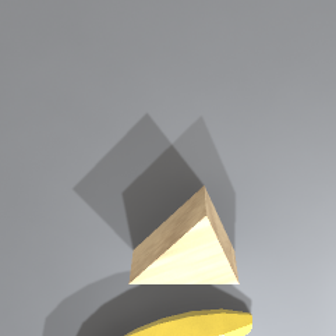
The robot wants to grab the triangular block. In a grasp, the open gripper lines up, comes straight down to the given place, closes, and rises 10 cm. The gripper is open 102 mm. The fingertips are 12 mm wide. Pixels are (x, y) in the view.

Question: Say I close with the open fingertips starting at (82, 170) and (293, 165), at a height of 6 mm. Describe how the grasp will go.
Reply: The fingers miss it, and close on air.
